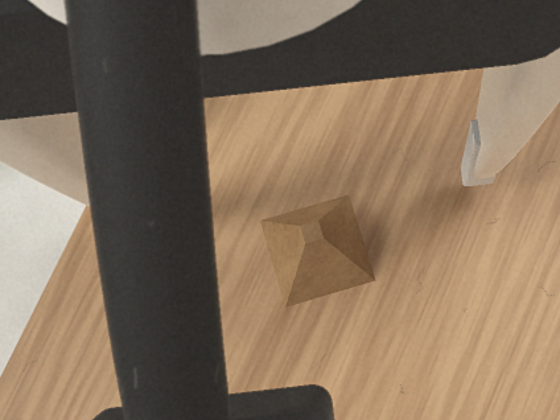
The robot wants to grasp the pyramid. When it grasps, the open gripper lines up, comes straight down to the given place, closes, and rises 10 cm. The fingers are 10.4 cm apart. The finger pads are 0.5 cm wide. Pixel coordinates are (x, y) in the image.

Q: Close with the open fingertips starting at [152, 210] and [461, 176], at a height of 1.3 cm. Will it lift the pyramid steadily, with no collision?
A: No.
